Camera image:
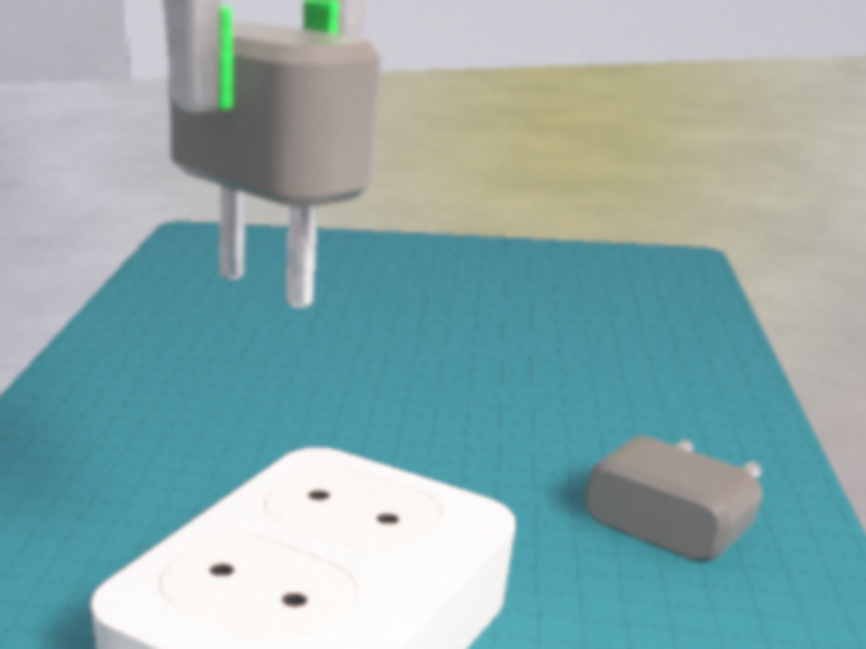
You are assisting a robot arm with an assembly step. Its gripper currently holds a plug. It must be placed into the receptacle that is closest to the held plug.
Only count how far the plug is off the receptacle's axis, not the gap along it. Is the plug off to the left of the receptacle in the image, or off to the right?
It's off to the right.
